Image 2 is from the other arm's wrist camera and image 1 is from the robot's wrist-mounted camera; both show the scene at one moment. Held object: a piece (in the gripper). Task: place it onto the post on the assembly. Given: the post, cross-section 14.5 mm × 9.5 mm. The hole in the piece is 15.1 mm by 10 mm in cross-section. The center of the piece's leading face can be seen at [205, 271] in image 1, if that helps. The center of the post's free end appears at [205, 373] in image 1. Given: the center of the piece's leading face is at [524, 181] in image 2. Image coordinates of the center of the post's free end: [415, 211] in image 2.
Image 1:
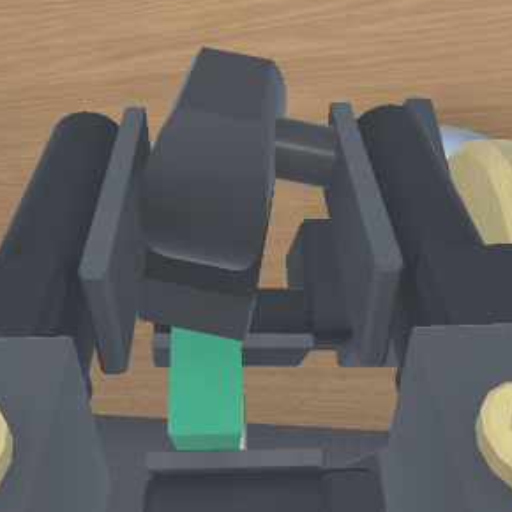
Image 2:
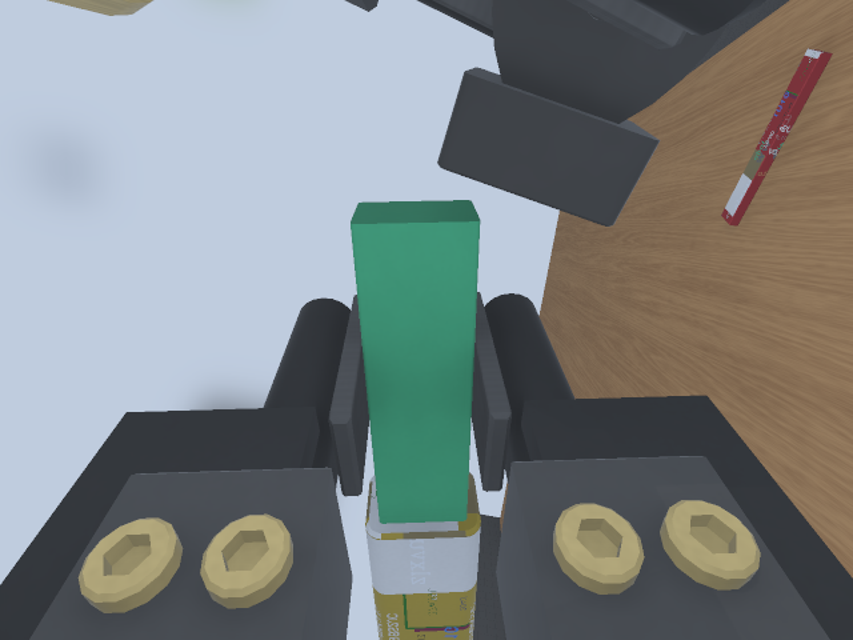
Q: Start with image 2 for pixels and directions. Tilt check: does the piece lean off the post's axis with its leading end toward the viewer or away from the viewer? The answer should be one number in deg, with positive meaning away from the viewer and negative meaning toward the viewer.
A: 4

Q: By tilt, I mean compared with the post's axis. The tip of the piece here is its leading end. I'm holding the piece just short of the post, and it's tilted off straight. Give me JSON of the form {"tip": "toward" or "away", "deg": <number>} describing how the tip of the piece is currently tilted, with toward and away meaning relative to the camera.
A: {"tip": "away", "deg": 4}

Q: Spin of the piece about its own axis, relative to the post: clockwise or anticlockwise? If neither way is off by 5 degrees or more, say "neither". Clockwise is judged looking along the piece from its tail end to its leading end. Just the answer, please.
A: Clockwise

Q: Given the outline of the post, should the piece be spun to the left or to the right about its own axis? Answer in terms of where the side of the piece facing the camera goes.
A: Right

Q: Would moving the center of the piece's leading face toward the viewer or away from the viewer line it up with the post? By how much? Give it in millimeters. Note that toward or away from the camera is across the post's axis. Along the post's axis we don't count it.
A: Toward, 2 mm

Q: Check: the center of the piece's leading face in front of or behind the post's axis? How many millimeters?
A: Behind, 2 mm

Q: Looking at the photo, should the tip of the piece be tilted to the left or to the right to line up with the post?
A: To the right.

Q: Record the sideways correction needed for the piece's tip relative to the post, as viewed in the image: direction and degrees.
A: Right, 17°

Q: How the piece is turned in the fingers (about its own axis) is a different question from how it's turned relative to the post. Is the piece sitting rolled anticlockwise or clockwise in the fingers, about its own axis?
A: Clockwise

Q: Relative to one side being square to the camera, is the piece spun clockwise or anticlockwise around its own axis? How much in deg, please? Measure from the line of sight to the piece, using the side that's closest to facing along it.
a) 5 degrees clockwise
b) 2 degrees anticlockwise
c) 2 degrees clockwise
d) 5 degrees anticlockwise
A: d
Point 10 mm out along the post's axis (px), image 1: [203, 353]
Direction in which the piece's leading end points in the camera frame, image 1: [-0.12, 0.77, 0.63]
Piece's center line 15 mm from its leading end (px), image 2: [584, 34]
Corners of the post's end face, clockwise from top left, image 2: [358, 202], [471, 199], [481, 221], [349, 224]
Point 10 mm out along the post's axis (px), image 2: [412, 119]
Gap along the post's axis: 3 mm
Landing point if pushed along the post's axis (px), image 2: [521, 208]
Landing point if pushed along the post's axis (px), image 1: [206, 279]

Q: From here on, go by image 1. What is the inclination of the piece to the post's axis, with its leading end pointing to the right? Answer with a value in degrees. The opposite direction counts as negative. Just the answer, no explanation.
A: -7

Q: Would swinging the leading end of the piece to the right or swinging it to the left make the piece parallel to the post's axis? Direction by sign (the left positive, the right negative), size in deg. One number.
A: -7
